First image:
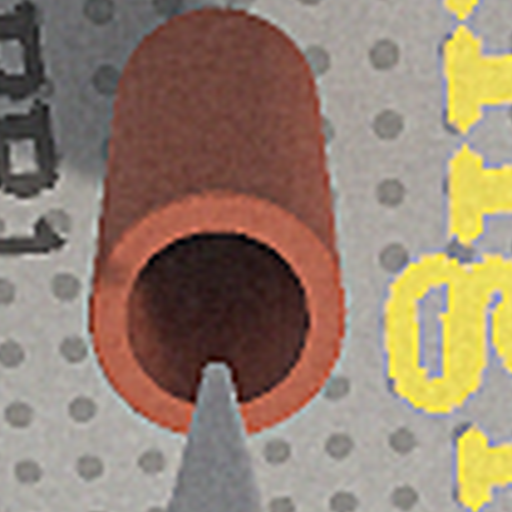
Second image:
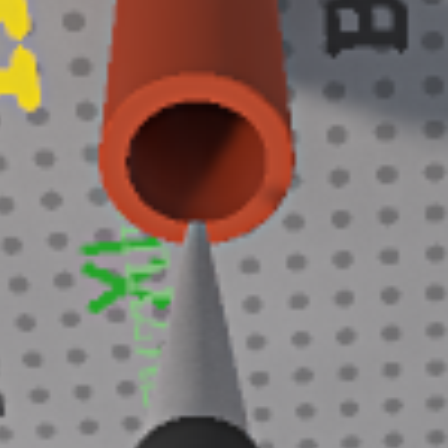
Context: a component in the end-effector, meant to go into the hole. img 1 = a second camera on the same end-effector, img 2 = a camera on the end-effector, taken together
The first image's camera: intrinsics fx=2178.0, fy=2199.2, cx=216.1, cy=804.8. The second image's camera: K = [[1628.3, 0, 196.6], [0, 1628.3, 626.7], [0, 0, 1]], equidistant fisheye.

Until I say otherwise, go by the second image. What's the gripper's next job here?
It's lined up and straight, so guide it straight in.
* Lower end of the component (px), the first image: [216, 373]
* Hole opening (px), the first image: [217, 321]
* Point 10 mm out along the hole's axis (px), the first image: [217, 363]
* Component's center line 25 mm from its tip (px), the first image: [216, 499]
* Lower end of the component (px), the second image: [196, 228]
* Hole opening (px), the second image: [196, 163]
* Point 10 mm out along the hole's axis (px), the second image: [196, 201]
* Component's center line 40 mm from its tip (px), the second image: [196, 431]
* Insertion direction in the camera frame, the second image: [0.00, -0.69, 0.72]
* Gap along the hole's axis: 15 mm
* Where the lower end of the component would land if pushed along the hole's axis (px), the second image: [196, 170]
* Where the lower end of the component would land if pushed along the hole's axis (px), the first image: [216, 310]
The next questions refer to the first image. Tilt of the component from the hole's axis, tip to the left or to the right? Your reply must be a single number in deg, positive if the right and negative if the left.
0
